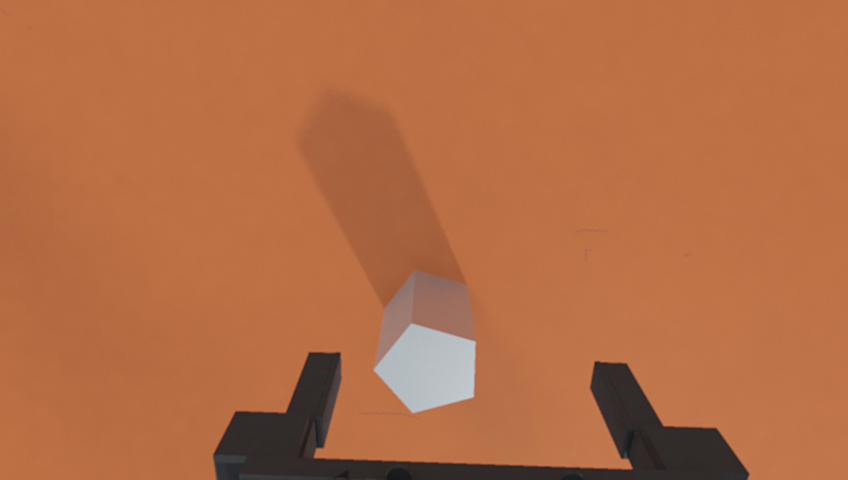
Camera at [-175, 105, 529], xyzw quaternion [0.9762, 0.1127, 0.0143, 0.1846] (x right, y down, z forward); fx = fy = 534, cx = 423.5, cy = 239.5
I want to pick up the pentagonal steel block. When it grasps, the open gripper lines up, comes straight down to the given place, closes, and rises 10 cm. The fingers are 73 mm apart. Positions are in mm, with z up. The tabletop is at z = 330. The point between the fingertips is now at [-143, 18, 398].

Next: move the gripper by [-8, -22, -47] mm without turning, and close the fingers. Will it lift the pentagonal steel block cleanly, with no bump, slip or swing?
Yes.

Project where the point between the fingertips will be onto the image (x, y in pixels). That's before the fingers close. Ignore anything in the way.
[423, 341]

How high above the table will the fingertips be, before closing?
21 mm

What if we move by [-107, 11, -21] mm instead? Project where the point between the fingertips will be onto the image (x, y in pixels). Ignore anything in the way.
[135, 230]

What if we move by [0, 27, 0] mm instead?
[491, 288]
